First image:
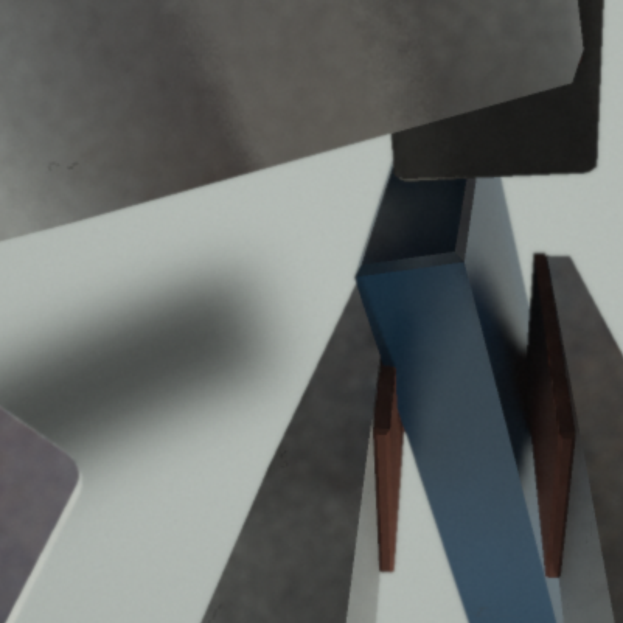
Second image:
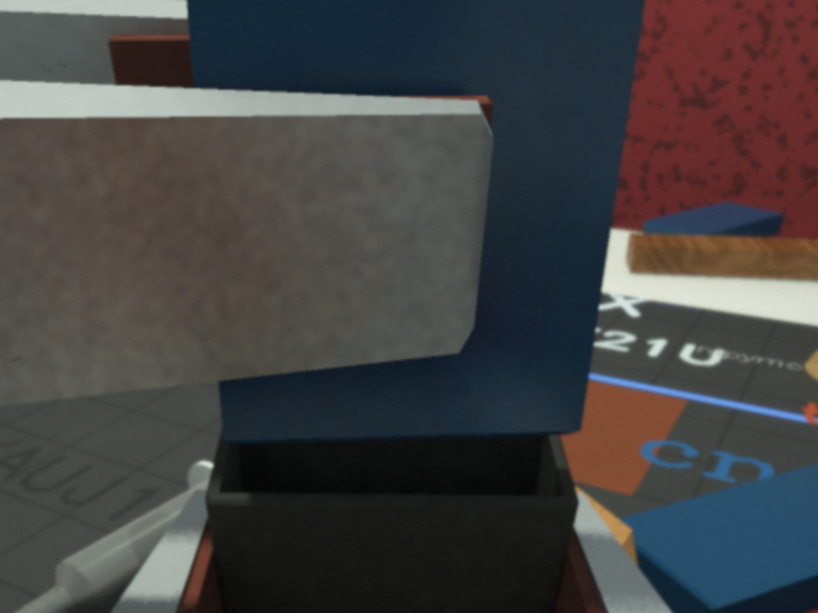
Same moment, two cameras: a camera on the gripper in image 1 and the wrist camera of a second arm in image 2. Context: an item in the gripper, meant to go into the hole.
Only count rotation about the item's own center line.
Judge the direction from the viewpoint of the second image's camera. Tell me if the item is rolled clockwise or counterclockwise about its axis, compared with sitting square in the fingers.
Counterclockwise
